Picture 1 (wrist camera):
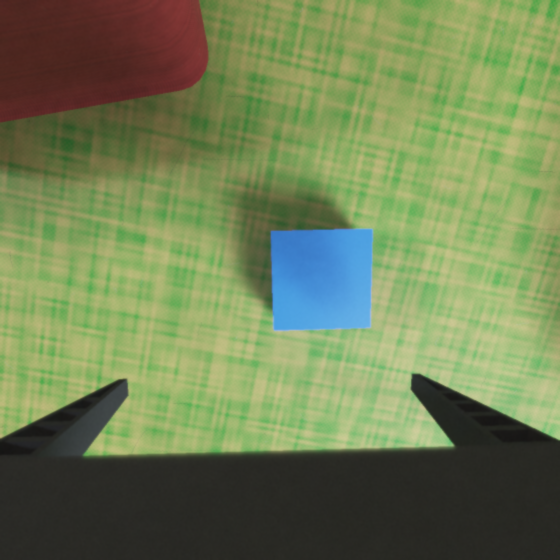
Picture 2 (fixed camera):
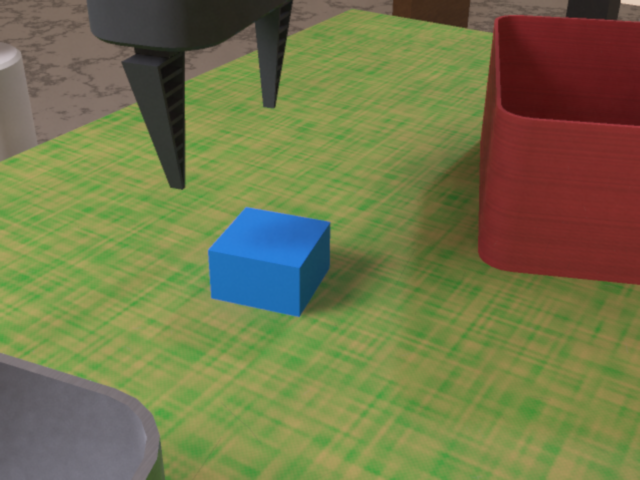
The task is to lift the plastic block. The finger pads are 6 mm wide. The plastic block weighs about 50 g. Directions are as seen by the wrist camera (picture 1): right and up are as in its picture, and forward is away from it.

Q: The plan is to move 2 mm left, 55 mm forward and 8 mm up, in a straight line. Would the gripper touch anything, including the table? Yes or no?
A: No
